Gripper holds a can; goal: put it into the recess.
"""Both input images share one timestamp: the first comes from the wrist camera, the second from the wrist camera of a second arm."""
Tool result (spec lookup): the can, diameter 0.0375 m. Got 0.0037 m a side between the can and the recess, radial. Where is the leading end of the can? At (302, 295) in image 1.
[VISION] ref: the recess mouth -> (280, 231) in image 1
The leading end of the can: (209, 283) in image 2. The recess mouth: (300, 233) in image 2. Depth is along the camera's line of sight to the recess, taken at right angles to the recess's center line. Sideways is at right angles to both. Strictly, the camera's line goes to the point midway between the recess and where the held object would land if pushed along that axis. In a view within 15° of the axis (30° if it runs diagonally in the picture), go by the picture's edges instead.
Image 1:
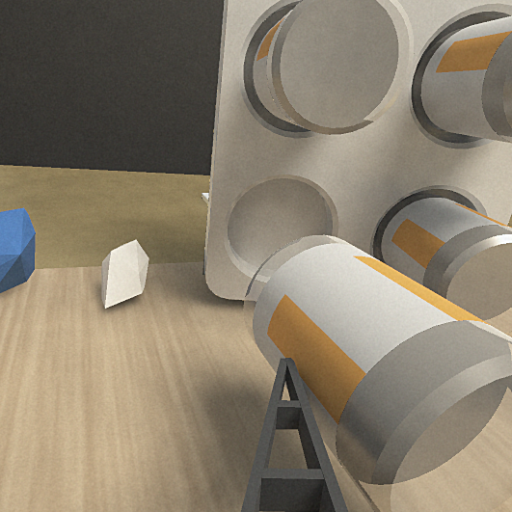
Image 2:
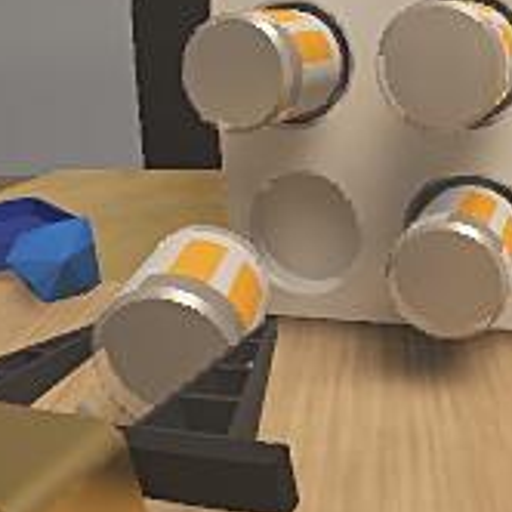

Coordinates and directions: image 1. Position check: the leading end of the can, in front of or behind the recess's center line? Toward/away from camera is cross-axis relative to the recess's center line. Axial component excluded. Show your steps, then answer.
Image 1: leading end at (302, 295), recess at (280, 231)
Image 2: leading end at (209, 283), recess at (300, 233)
Let g be the gap along the axis, d the offset away from image 1's camera, and s the offset to the right in image 1
s ≈ -2.7 mm
In image 1 it looks 18.7 mm out along the axis: 0.36 g + 0.93 d + 0.02 s = 18.7
In image 2 it looks 31.0 mm out along the axis: 0.46 g + 0.07 d - 0.89 s = 31.0
Solving: g = 62.8 mm, d = -4.1 mm
Answer: in front

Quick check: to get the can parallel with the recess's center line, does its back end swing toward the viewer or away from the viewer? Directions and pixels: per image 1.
toward

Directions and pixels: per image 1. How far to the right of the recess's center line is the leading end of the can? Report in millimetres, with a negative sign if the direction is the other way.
-2.7

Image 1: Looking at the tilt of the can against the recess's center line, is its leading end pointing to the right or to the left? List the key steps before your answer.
Leading end at (302, 295)
50 mm back along its center line: (448, 429)
If it were straight, that would be at (368, 434)
The difference has a component of 76.7 px to the right
At about 6.13 px/mm, that's 76.7 / 6.13 = 12.5 mm
Its back end leans asin(12.5 / 50) = 14° that way, so its leading end points to the left
Answer: left

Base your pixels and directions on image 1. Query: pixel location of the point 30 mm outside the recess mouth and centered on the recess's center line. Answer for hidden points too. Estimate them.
(294, 259)

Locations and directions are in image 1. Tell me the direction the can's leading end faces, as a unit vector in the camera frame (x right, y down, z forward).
[-0.26, -0.38, 0.89]

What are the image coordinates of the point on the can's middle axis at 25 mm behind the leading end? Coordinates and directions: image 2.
(192, 314)

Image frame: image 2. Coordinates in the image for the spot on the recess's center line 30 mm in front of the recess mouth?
(268, 258)

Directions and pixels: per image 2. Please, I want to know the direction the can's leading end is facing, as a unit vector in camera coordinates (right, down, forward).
[-0.02, -0.17, 0.98]

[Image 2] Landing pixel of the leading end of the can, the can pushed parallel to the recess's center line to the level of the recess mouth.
(288, 226)

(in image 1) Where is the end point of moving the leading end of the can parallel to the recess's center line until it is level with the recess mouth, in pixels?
(270, 226)
